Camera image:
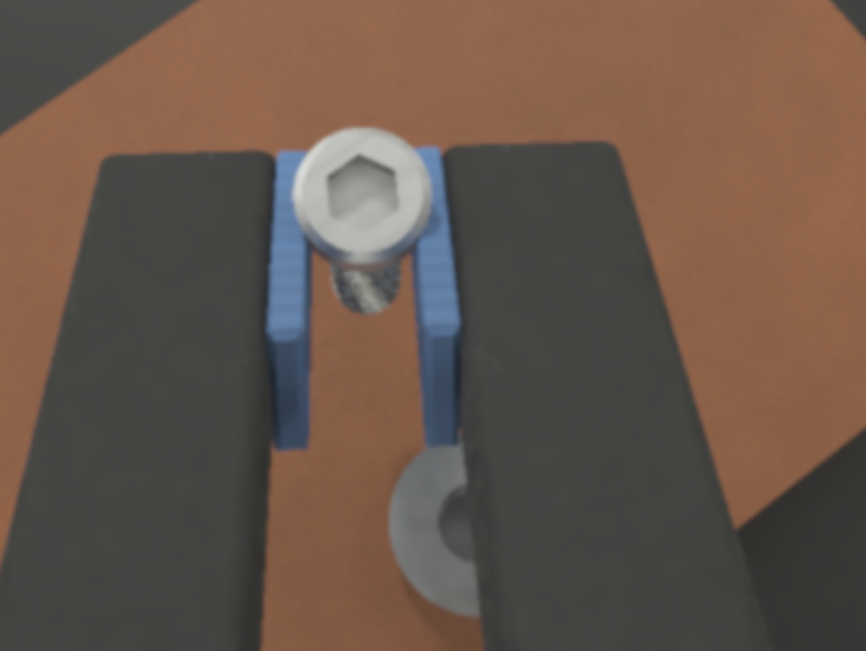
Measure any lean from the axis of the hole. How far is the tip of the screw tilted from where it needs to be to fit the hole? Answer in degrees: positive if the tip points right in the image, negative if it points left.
-2°
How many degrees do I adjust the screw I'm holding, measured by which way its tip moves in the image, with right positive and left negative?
2°
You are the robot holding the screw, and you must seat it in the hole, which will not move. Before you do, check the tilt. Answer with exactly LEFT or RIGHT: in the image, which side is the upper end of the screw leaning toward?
RIGHT
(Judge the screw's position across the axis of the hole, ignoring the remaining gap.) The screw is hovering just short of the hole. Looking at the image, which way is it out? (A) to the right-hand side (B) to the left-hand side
B
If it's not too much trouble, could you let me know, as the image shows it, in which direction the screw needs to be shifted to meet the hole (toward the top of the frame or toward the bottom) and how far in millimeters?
Toward the bottom of the frame, 20 mm
